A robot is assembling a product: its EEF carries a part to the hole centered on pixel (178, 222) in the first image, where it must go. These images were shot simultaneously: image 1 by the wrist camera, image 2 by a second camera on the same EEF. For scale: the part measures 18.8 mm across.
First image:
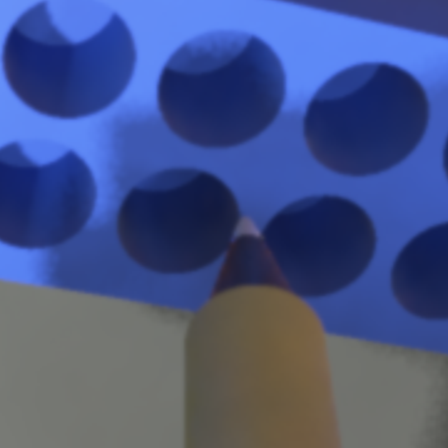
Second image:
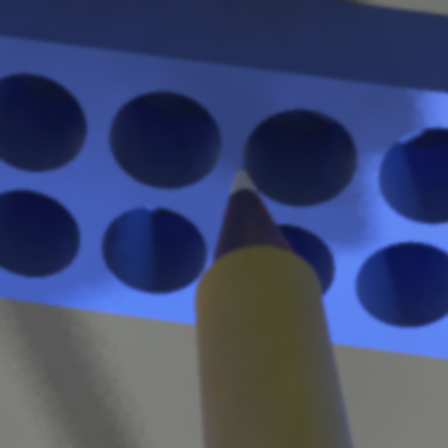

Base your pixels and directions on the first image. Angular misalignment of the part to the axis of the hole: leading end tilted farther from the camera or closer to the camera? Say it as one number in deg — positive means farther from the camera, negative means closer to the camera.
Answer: 4
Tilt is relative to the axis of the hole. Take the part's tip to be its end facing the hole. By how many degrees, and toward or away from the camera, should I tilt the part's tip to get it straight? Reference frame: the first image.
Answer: 4 degrees, toward the camera.
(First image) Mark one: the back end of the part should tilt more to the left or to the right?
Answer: right
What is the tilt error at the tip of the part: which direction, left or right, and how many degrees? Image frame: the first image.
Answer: Right, 7°
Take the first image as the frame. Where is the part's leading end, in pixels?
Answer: (245, 222)
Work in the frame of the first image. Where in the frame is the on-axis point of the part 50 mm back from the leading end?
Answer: (260, 419)
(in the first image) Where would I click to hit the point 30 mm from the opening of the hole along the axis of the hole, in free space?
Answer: (205, 335)
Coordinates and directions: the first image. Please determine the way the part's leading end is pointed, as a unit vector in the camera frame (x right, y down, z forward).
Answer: [0.02, -0.51, 0.86]
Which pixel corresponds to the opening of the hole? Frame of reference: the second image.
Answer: (300, 159)
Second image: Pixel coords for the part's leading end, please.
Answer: (240, 175)
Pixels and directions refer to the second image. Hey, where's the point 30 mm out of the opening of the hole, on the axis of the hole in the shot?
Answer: (295, 262)
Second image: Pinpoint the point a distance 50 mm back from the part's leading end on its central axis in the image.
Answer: (267, 371)
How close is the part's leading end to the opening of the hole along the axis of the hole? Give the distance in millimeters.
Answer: 2 mm
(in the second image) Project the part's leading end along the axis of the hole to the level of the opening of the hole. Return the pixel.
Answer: (241, 168)
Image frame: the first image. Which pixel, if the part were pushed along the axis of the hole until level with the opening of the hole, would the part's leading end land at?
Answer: (243, 215)
